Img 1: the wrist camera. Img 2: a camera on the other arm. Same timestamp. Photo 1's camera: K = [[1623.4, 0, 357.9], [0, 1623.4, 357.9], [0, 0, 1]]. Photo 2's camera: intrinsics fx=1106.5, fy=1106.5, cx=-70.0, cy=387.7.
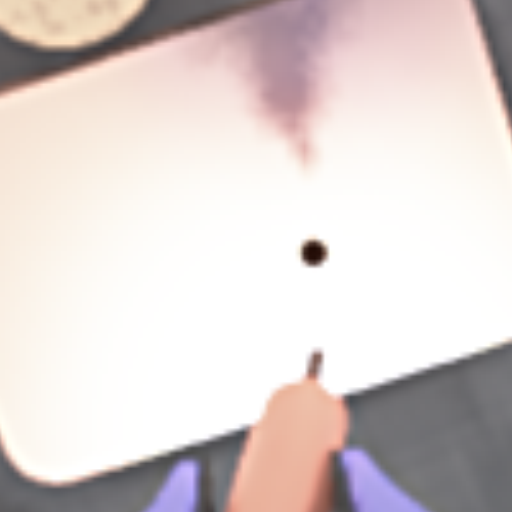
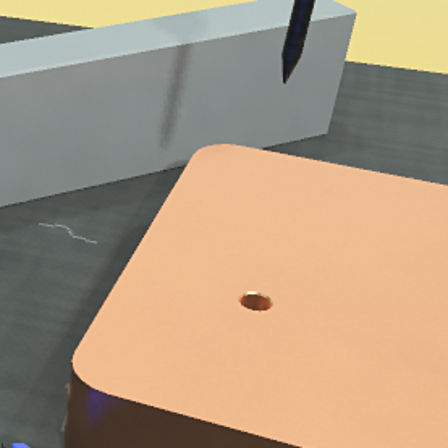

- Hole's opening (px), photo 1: [314, 253]
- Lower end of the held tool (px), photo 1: [319, 345]
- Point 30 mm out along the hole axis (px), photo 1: [316, 308]
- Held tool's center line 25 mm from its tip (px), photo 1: [303, 410]
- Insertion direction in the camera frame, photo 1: [-0.04, -0.31, 0.95]
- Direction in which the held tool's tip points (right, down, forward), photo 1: [0.05, -0.32, 0.95]
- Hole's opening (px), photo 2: [255, 301]
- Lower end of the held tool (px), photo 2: [284, 83]
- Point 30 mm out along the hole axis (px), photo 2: [293, 134]
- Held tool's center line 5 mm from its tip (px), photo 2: [292, 49]
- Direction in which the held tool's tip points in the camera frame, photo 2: [-0.06, 0.82, 0.57]
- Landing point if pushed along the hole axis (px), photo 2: [238, 295]
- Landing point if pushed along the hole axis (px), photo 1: [316, 272]

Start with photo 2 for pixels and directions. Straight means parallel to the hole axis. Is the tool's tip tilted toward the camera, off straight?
Yes.

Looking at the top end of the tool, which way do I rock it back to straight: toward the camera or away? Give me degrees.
Toward the camera, 5°
